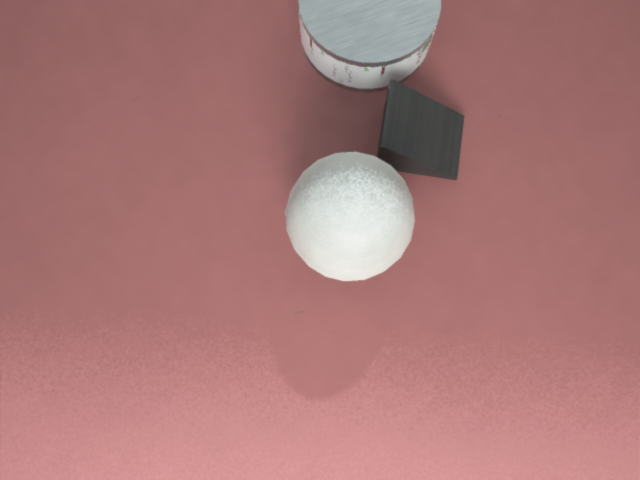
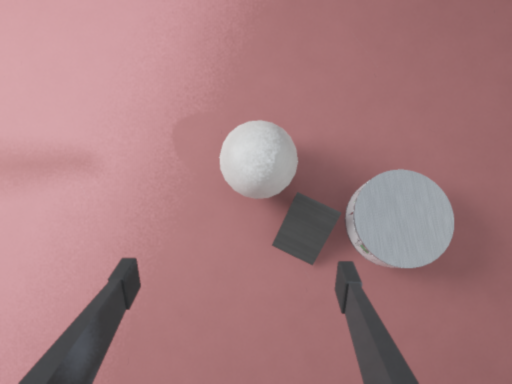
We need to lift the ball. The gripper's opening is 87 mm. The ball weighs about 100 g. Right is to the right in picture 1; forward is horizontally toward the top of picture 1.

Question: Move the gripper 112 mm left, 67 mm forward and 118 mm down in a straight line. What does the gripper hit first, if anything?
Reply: Nothing
